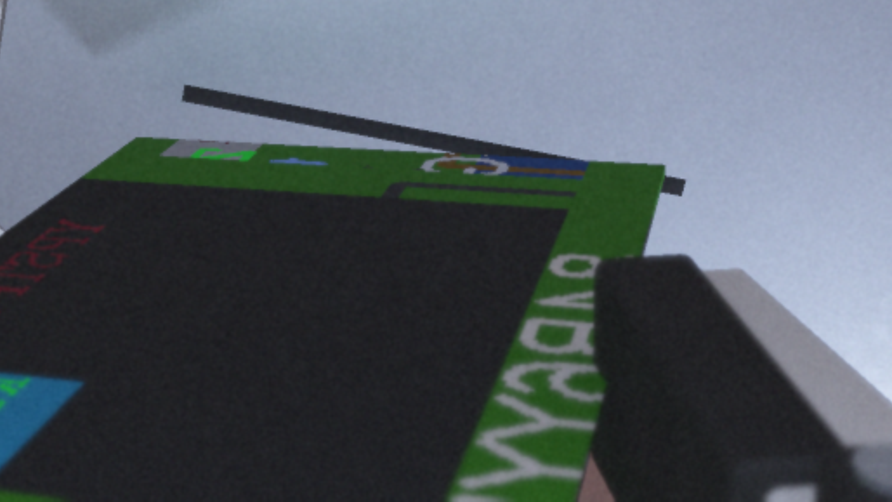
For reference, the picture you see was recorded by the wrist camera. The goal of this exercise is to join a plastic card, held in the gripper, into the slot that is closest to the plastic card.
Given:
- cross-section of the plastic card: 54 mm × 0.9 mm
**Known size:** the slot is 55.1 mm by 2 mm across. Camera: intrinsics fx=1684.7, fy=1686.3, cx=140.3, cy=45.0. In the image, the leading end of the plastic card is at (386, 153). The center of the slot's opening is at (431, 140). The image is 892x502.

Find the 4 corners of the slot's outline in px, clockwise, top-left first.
(188, 85), (682, 178), (677, 195), (185, 101)
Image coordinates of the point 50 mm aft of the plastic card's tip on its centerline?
(234, 335)
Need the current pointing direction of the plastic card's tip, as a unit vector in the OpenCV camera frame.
[0.36, -0.21, 0.91]
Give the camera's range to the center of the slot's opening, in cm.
18.6 cm
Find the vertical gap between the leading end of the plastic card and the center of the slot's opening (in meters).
0.014 m
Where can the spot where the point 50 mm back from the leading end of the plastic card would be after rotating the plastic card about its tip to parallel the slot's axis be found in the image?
(413, 372)
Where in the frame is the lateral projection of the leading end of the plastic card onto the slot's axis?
(440, 181)
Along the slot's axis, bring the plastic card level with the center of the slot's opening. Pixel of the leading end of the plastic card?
(381, 114)
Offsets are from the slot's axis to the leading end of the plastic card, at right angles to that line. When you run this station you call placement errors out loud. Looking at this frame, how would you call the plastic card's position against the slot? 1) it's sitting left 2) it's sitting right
1
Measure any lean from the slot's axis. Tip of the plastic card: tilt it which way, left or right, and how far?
15° to the left
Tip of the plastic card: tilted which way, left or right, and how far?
15° to the right
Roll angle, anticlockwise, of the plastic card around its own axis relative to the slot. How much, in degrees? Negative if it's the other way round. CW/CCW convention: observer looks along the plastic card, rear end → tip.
13
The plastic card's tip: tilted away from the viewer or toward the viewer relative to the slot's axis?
Away
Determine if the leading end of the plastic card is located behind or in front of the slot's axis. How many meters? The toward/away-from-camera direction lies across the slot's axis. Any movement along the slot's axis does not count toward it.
In front, 0.004 m
